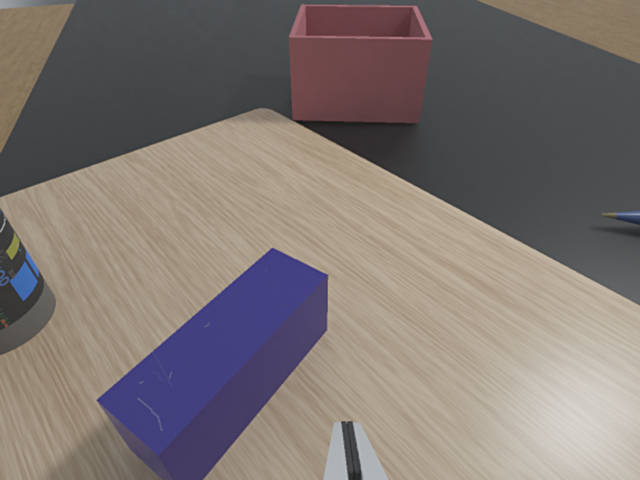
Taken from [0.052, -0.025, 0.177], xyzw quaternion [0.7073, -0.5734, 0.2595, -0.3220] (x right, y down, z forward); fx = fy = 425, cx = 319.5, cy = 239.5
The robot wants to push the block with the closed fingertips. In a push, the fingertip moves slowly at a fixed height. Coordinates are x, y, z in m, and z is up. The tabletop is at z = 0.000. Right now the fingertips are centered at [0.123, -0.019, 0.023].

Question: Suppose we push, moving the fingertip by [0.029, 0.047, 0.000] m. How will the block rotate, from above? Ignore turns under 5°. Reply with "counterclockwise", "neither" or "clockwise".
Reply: counterclockwise
